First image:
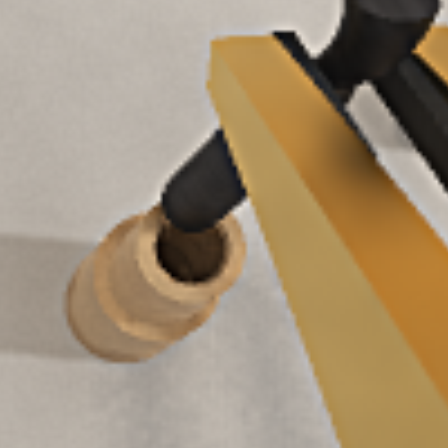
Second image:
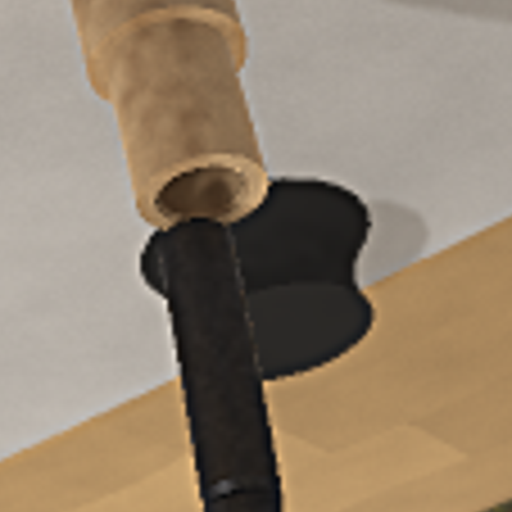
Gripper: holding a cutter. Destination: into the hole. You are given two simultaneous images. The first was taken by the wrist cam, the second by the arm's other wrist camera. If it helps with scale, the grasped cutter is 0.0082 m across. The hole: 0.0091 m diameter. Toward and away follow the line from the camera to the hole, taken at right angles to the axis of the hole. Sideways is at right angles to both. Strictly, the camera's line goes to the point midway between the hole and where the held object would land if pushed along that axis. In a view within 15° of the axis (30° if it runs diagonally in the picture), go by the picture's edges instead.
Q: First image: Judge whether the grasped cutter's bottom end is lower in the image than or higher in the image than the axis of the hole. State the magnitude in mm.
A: 5.4 mm higher
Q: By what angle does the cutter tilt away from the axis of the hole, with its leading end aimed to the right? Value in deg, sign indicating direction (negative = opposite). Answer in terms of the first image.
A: -1.4
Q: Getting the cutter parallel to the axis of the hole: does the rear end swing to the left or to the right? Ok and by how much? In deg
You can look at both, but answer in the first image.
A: 1.4 degrees left
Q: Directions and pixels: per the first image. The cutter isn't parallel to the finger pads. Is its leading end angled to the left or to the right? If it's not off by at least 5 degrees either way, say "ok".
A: ok
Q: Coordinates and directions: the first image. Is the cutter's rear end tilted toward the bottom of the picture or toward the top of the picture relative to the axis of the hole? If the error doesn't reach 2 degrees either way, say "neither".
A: neither
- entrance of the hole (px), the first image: (191, 247)
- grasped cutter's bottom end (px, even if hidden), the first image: (191, 203)
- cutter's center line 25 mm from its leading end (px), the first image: (251, 146)
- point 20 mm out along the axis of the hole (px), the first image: (234, 210)
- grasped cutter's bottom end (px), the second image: (192, 234)
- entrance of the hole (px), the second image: (202, 194)
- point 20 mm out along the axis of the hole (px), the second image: (243, 364)
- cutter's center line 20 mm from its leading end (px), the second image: (225, 403)
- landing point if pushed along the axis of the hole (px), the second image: (190, 223)
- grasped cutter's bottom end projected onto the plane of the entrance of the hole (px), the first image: (188, 205)
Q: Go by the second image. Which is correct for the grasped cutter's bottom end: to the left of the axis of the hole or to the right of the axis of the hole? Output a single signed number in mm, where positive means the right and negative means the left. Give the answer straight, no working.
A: -2.0
